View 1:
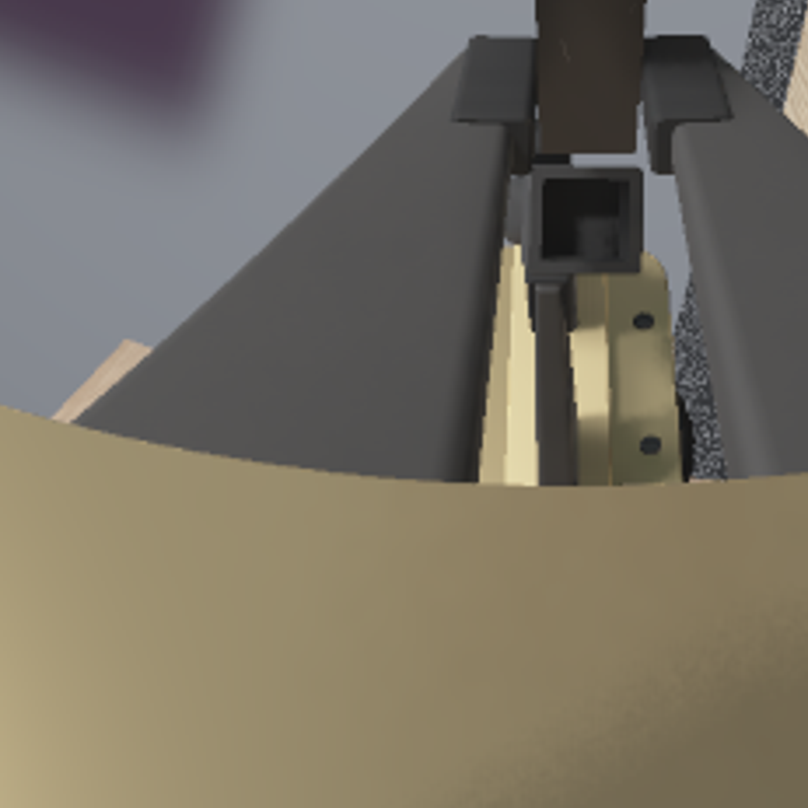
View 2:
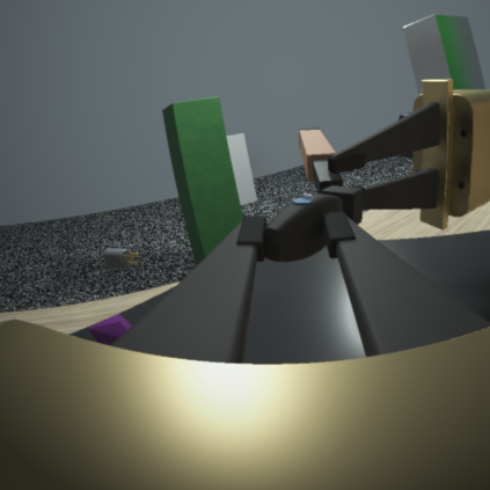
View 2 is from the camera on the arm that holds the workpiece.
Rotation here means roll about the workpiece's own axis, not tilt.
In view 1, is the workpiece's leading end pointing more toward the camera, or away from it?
Toward
